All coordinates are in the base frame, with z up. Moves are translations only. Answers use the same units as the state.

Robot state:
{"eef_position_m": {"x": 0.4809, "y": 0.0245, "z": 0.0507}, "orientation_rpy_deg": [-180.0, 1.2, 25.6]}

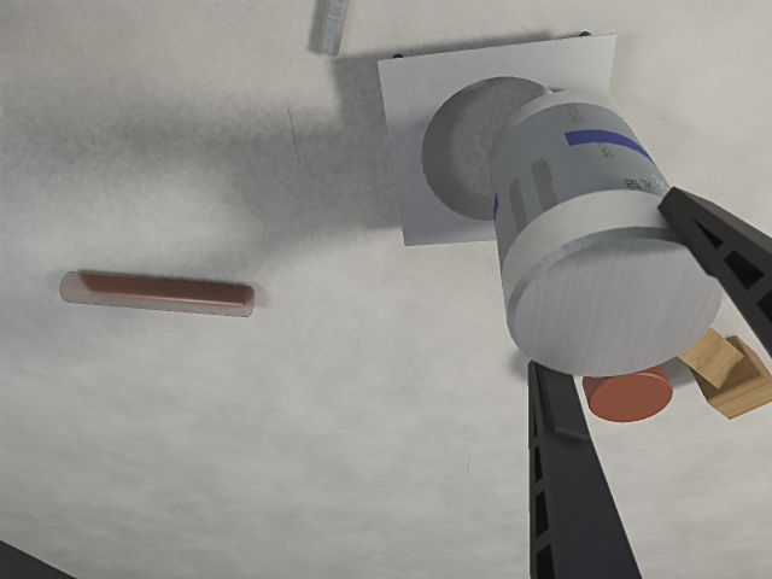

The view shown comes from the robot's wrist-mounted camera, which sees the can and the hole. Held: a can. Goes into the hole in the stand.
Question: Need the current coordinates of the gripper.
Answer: {"x": 0.4809, "y": 0.0245, "z": 0.0507}
